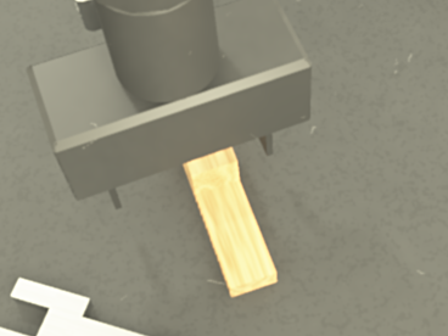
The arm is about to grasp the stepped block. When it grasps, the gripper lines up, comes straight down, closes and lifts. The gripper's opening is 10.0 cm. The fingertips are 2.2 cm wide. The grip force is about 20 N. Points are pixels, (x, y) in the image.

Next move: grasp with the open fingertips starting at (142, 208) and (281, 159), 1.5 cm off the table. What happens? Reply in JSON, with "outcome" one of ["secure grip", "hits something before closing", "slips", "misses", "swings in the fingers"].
{"outcome": "secure grip"}
